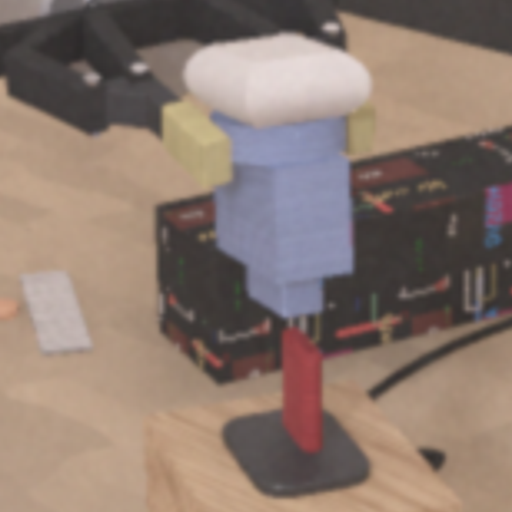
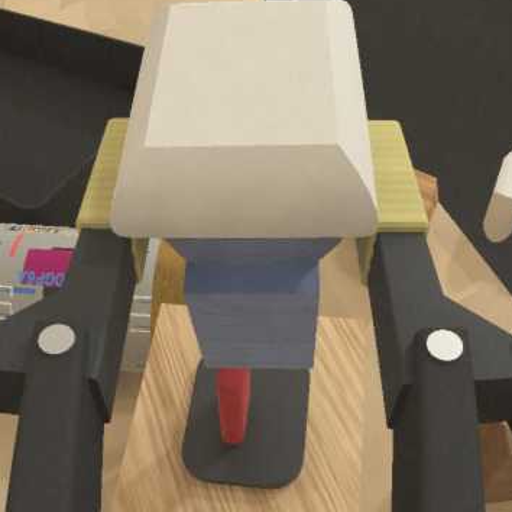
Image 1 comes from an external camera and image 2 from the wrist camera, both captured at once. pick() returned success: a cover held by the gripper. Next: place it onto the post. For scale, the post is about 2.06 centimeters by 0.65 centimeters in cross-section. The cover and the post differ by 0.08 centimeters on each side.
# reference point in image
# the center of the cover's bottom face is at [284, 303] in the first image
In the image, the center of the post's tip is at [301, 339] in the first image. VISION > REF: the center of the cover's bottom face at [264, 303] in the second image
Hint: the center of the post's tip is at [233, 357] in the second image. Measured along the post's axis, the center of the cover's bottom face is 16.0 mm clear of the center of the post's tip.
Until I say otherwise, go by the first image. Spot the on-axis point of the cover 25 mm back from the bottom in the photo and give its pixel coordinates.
[281, 219]

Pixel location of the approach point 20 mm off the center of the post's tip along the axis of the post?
[301, 278]

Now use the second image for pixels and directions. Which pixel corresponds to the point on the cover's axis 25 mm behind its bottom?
[260, 247]

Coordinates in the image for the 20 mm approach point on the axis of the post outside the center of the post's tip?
[230, 311]

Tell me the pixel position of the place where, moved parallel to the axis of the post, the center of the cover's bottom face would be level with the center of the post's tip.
[264, 340]

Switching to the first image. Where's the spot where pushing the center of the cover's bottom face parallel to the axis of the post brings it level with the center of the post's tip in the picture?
[285, 352]

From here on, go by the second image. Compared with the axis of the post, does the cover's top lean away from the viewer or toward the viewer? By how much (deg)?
8.6° toward

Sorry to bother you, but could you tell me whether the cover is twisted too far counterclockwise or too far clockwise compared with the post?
Counterclockwise

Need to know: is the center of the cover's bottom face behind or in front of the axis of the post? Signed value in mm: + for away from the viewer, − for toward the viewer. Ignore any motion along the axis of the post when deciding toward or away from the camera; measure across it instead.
4.9

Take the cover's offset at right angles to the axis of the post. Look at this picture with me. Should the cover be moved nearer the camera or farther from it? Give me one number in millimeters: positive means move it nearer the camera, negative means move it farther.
+4.9 mm

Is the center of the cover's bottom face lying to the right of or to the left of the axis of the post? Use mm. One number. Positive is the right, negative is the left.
7.9

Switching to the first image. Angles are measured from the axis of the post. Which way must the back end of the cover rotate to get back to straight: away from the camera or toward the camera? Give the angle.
Toward the camera, 8.9°
